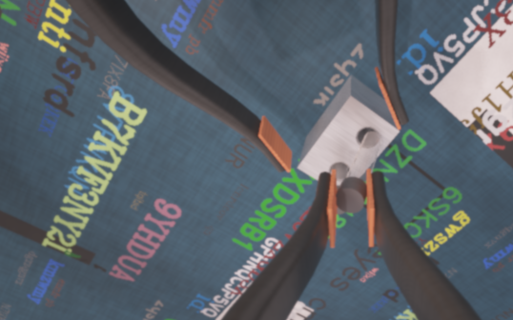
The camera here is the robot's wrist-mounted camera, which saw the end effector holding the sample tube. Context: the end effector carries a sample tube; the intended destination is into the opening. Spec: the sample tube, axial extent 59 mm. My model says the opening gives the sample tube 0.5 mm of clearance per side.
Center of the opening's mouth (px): [367, 137]
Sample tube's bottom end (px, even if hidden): [373, 139]
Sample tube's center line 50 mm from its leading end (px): [353, 189]
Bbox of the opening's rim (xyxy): [357, 128, 377, 146]
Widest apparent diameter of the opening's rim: 20 px
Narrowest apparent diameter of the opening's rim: 18 px
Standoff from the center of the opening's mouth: 2.1 mm
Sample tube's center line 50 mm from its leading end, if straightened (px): [379, 189]
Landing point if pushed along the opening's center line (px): [373, 137]
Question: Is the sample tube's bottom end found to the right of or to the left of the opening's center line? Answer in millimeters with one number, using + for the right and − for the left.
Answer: 2.9
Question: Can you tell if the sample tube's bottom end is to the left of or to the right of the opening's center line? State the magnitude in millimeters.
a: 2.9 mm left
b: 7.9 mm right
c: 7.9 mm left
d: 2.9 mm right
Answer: d
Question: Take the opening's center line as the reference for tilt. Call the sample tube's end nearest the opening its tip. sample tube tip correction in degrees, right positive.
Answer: -11.9
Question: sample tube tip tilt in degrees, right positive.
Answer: 11.9
